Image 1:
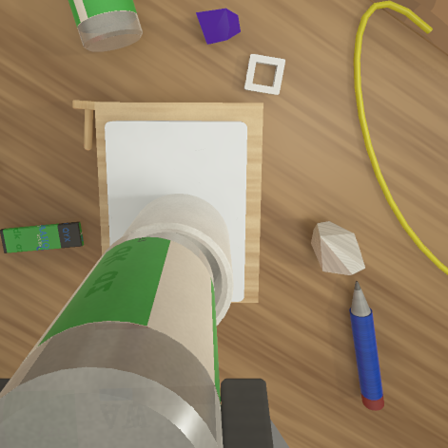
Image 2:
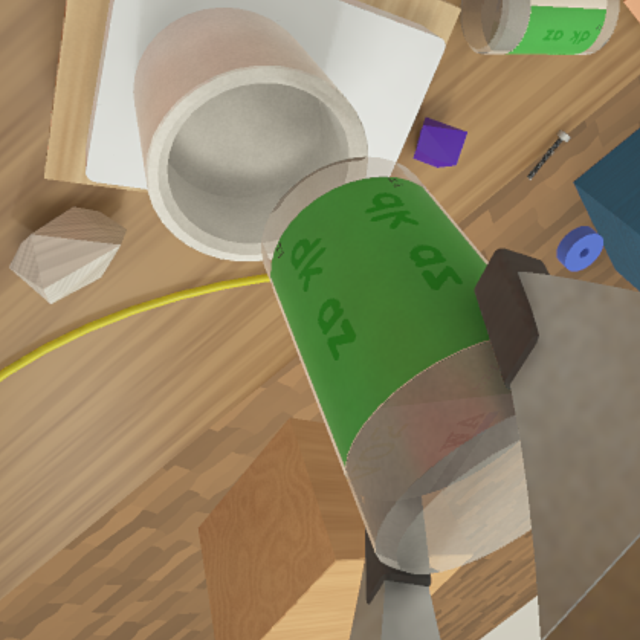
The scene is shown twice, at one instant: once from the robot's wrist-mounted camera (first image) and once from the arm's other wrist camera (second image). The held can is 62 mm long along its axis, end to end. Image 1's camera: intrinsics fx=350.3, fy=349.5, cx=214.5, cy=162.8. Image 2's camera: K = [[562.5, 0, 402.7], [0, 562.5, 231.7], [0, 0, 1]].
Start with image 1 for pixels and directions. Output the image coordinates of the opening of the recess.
[167, 286]
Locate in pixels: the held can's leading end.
[155, 283]
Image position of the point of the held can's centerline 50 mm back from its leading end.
[112, 426]
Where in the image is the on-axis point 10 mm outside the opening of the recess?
[163, 300]
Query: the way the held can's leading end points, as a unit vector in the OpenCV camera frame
[-0.03, -0.13, 0.99]
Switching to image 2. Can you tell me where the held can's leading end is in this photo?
[346, 228]
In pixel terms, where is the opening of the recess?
[266, 174]
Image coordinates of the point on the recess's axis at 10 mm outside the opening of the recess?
[277, 197]
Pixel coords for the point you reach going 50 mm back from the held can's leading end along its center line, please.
[464, 429]
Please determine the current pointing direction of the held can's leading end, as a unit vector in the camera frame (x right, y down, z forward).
[-0.42, -0.59, 0.69]
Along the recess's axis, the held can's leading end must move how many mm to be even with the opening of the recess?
20.7 mm
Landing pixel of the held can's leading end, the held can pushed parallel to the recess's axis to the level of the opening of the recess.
[316, 179]
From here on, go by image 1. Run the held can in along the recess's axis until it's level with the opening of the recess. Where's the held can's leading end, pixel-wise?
[164, 255]
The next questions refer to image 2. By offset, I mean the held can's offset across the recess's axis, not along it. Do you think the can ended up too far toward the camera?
No
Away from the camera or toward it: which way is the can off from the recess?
away
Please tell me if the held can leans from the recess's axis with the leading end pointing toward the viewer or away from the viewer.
toward
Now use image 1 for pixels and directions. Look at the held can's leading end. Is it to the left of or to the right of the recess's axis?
left
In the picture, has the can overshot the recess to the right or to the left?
It has overshot to the left.
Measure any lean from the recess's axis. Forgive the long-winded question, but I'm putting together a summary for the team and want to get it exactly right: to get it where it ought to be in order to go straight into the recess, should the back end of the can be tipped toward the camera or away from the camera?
Away
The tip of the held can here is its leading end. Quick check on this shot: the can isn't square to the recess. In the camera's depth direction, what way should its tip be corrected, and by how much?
Toward the camera, 2°
